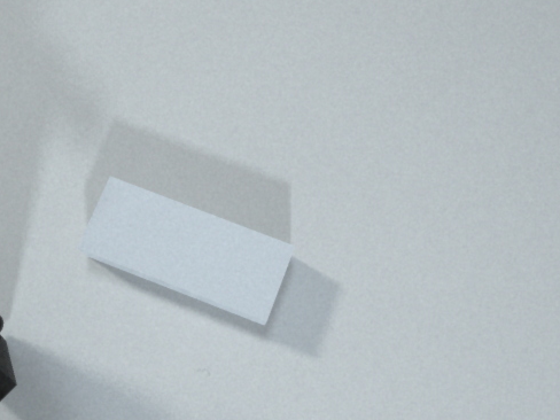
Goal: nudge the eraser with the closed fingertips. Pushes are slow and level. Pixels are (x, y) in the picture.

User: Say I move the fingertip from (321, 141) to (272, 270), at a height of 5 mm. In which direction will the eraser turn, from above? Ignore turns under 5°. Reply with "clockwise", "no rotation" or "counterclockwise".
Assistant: clockwise
